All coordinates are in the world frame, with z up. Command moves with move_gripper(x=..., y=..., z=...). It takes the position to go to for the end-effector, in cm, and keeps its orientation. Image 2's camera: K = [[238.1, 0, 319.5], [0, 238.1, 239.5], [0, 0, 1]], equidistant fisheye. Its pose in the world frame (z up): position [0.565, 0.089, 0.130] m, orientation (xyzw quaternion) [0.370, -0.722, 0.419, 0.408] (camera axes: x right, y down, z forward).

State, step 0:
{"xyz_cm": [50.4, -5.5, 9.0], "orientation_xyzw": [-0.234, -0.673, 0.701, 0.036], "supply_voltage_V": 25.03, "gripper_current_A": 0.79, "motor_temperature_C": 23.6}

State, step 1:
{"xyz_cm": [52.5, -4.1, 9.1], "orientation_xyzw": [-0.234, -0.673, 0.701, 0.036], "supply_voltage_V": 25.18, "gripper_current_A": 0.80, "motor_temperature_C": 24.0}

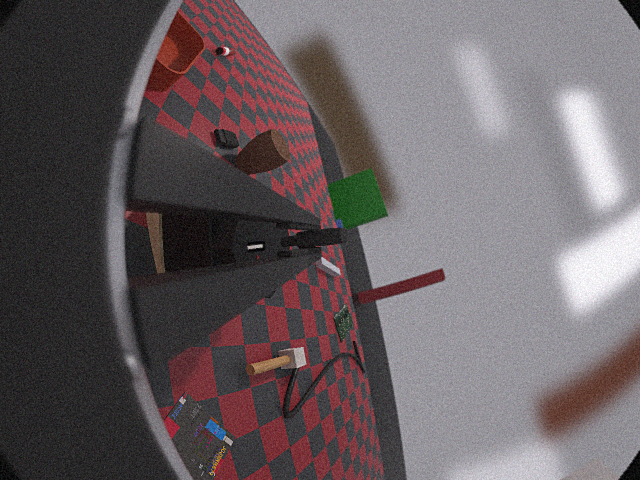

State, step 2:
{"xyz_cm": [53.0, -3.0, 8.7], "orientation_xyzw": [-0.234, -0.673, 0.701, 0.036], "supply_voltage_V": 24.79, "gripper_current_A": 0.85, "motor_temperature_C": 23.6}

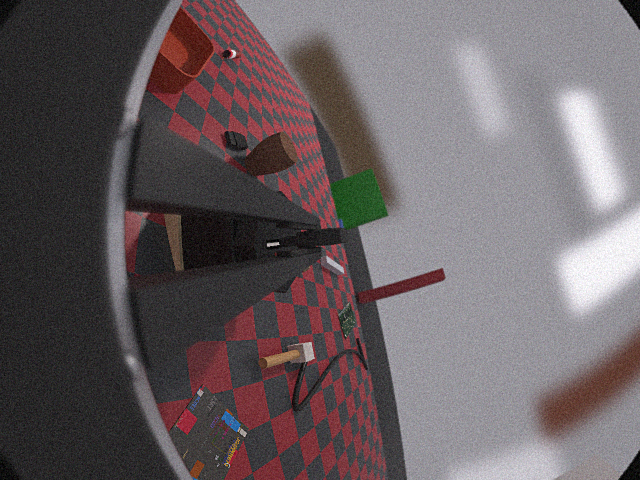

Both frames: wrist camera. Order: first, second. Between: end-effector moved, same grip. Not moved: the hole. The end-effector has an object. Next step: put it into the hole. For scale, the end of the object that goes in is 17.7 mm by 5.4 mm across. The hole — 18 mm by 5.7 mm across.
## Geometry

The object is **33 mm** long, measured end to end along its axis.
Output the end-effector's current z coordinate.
8.7
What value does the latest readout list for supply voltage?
24.79 V
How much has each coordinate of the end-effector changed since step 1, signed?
[0.5, 1.1, -0.4]
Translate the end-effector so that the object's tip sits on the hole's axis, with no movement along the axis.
move_gripper(x=53.0, y=-2.8, z=8.7)
